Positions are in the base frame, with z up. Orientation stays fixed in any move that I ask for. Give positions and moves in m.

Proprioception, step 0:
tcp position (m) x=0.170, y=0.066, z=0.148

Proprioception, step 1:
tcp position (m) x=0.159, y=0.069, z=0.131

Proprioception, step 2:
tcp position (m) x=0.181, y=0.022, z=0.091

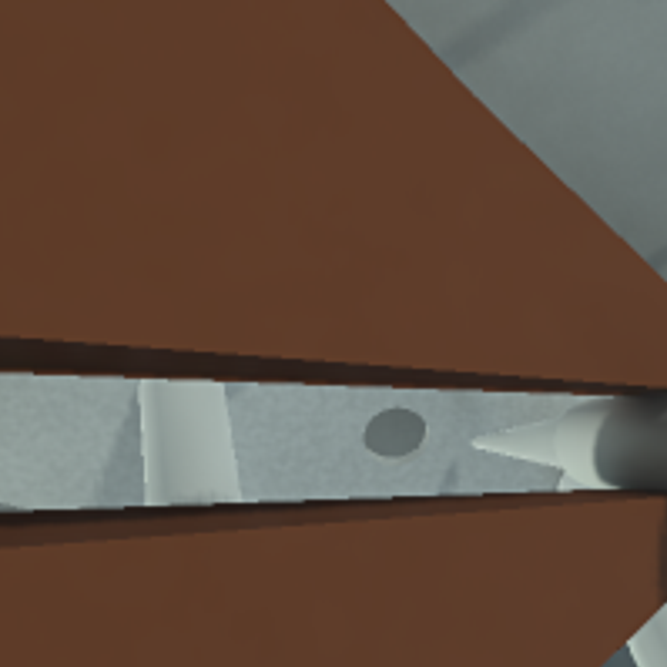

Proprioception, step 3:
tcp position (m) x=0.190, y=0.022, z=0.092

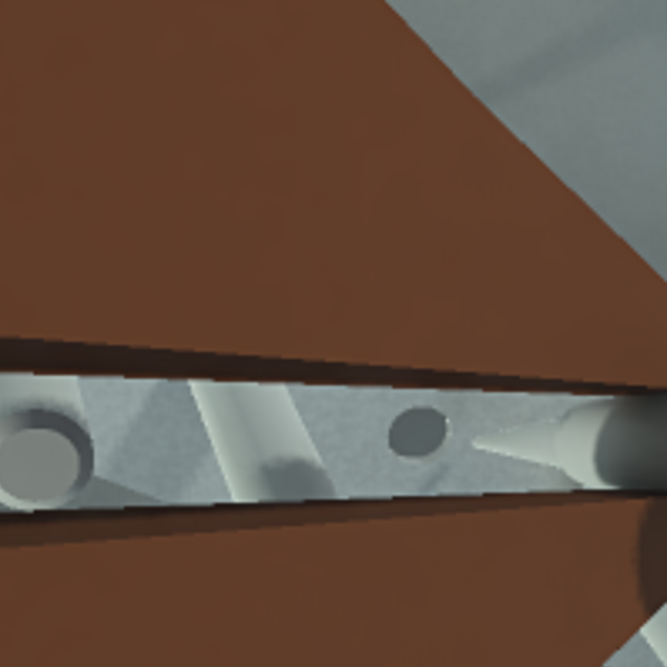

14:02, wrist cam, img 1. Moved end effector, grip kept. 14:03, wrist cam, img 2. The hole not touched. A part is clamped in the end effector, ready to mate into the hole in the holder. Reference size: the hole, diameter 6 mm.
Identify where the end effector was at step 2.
x=0.181, y=0.022, z=0.091
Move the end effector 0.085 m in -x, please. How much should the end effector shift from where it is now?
x=-0.085, y=0.000, z=0.000
